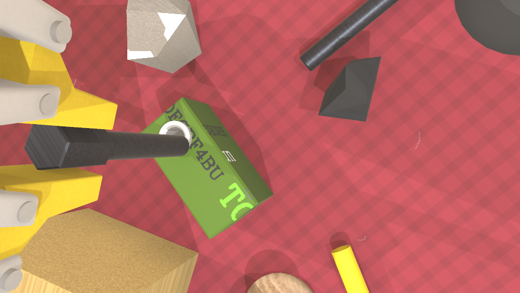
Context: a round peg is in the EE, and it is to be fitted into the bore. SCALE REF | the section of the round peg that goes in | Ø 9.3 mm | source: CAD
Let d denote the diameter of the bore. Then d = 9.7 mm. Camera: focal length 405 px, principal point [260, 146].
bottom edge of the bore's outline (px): [173, 148]
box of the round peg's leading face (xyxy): [171, 136, 188, 154]

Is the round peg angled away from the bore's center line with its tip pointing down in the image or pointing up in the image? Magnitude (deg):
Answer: 0 deg
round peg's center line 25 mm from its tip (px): [152, 145]

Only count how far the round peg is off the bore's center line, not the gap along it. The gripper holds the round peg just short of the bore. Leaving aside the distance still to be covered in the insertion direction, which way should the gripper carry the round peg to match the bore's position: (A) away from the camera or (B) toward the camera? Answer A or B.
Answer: A

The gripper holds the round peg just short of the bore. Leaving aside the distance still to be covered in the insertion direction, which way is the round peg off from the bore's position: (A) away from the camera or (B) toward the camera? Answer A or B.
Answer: B
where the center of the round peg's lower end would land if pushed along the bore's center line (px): [181, 145]
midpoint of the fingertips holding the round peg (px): [84, 146]
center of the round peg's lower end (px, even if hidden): [180, 145]
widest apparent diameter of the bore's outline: 21 px
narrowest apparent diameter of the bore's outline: 20 px
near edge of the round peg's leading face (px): [188, 146]
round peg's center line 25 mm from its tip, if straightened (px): [152, 145]
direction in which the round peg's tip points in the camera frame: [0.23, 0.00, 0.97]
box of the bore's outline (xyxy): [164, 127, 184, 148]
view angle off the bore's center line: 26 deg
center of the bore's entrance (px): [174, 137]
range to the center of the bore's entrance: 18.6 cm
